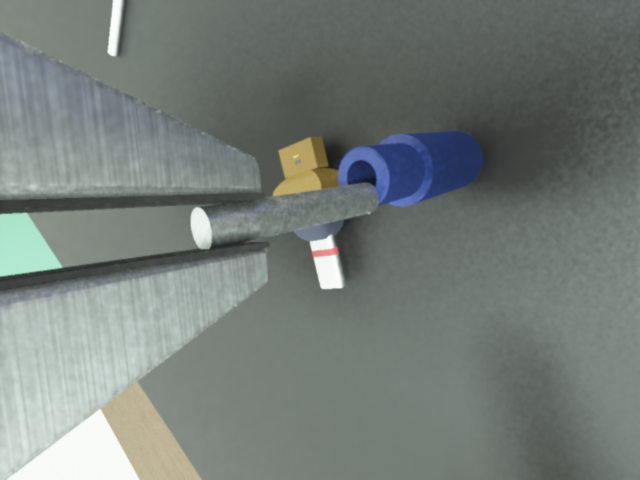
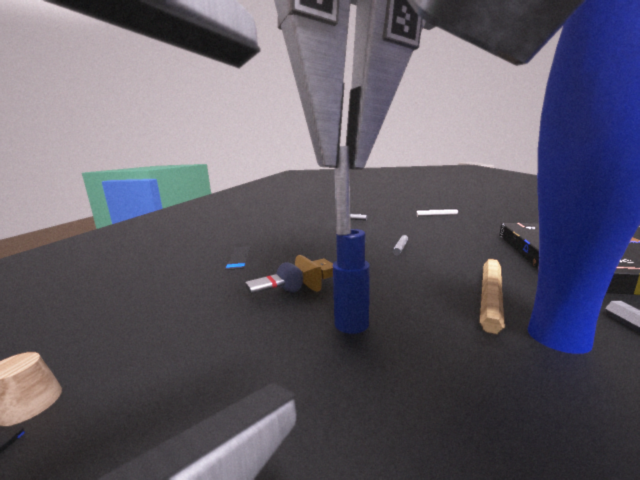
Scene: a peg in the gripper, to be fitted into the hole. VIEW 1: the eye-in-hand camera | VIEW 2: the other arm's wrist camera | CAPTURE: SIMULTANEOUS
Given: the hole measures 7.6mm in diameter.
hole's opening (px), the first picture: (361, 178)
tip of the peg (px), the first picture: (366, 198)
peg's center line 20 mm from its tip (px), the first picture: (291, 212)
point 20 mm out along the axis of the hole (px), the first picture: (292, 191)
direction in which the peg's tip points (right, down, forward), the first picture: [0.73, -0.19, 0.66]
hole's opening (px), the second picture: (350, 232)
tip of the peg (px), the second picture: (343, 233)
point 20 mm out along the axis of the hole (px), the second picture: (350, 187)
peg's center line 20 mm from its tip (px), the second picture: (342, 187)
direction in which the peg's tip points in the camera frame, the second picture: [0.04, 0.98, 0.20]
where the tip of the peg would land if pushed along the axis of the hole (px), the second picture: (343, 234)
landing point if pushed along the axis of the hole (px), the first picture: (367, 197)
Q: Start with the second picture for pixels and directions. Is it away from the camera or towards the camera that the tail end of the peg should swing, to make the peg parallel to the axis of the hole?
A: towards
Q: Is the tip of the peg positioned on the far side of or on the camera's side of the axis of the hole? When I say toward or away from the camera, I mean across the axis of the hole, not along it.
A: camera's side
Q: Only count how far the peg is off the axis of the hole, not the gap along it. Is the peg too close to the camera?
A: Yes.
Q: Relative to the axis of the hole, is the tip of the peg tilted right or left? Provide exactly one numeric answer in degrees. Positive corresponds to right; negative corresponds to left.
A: 1
